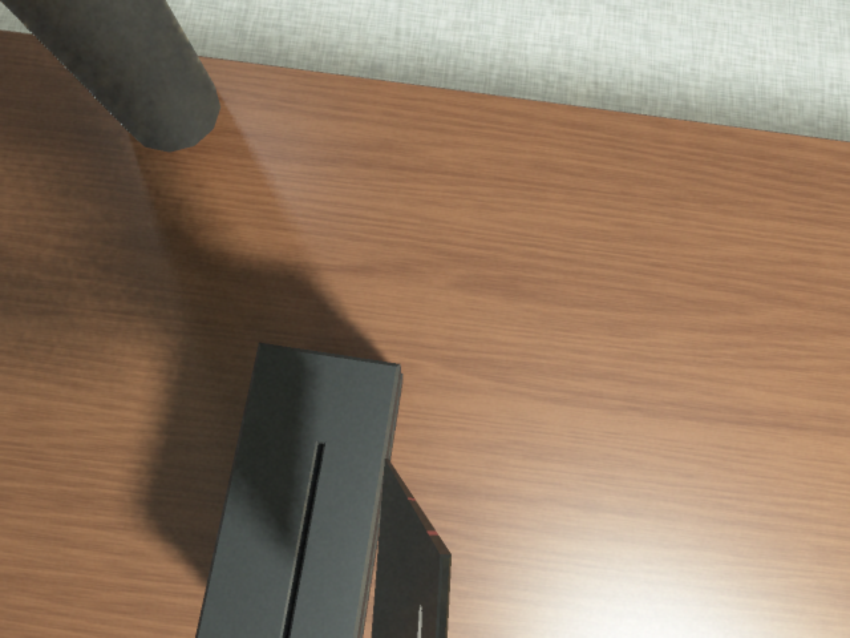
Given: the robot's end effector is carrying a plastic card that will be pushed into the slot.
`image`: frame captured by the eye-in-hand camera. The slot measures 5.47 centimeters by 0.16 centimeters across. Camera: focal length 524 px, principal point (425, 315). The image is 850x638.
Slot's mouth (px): (302, 540)
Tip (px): (377, 581)
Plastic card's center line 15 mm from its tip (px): (379, 605)
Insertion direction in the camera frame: [-0.04, 0.20, 0.98]
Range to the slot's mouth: 16.7 cm
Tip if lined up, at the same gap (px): (274, 572)
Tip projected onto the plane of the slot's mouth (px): (383, 548)
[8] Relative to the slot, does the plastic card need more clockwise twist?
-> Yes.
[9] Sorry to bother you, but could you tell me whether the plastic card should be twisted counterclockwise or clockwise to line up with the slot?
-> Clockwise
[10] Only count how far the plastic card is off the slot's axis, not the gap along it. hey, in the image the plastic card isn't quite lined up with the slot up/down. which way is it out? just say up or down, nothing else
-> down
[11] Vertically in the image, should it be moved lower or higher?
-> Higher
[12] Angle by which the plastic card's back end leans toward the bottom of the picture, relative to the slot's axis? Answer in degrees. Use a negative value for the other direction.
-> 1
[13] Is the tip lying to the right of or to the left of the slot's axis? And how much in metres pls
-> 0.0231 m right
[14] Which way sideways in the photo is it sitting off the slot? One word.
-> right
